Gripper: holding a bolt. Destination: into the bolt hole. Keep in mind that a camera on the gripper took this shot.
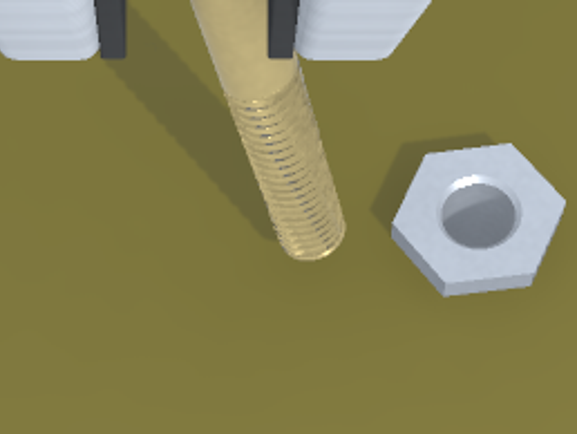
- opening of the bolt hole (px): (478, 212)
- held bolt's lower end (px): (312, 234)
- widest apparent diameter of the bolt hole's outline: 75 px
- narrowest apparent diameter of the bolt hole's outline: 64 px
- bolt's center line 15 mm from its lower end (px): (274, 117)
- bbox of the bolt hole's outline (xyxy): [441, 180, 516, 244]
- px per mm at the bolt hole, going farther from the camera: 10.0
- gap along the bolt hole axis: 0.7 mm
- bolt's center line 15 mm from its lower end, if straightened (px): (309, 128)
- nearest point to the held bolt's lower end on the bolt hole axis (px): (479, 207)
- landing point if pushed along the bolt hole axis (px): (312, 238)

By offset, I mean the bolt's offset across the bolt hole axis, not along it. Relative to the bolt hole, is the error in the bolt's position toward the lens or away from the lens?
Toward the lens

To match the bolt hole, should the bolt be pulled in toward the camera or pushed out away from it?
Pushed out

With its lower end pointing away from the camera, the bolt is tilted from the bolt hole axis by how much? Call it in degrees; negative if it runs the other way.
-4

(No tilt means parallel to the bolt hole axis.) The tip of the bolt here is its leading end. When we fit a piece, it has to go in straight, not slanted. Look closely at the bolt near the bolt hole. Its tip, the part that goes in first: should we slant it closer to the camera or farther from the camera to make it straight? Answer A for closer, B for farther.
B

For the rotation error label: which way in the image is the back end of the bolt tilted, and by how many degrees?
Left, 11°

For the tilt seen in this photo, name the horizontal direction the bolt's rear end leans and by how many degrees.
Left, 11°
